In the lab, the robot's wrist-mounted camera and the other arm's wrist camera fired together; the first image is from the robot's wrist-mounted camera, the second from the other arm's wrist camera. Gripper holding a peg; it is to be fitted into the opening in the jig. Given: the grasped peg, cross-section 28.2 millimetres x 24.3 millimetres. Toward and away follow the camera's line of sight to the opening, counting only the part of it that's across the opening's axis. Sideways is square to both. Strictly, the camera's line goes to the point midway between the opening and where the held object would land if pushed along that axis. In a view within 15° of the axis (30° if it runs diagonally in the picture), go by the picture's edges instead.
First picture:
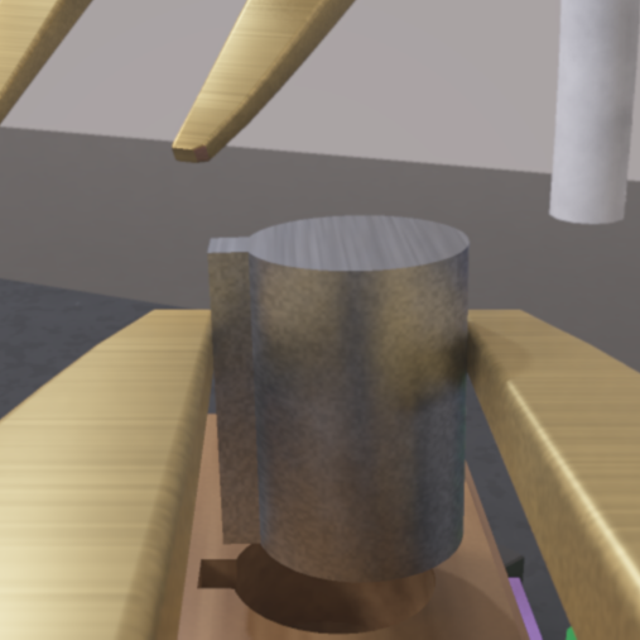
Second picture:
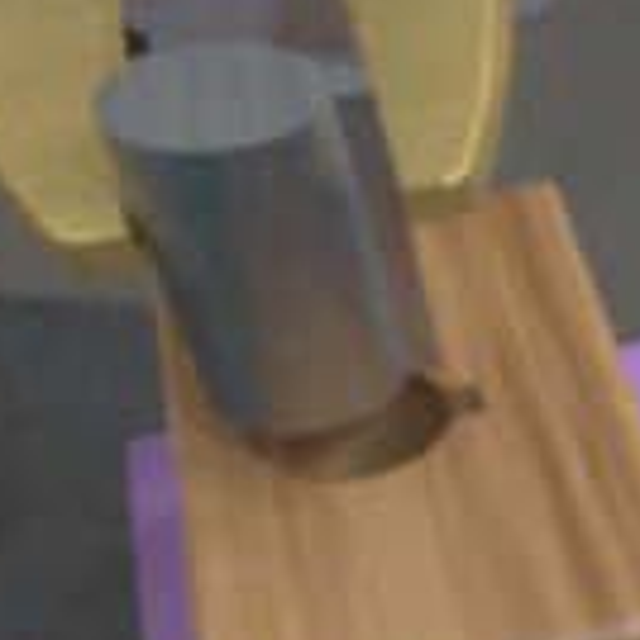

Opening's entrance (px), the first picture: [332, 573]
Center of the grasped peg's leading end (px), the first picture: [359, 526]
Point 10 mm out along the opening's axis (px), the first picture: [334, 499]
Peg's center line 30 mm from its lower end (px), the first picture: [356, 283]
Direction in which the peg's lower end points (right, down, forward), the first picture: [0.03, 0.96, 0.29]
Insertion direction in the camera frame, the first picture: [0.00, 0.95, 0.30]
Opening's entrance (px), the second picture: [350, 422]
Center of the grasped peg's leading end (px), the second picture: [306, 373]
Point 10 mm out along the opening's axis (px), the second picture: [325, 353]
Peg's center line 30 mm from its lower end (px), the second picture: [228, 138]
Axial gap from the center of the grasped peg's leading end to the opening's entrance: 7 mm
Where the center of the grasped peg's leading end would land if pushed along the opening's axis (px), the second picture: [324, 421]
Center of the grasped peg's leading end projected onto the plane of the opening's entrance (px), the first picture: [358, 579]
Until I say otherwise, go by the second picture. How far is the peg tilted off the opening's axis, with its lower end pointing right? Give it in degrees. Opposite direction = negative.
-2
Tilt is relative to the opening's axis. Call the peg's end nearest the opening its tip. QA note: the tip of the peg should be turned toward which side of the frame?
Right
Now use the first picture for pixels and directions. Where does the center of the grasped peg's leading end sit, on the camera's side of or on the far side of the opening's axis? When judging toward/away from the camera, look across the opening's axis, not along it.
Camera's side
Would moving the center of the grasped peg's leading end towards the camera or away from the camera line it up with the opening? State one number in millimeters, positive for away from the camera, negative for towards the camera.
1
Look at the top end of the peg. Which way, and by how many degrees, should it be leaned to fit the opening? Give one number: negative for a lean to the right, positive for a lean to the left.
-2°
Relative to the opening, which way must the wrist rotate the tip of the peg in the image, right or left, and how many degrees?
Left, 2 degrees
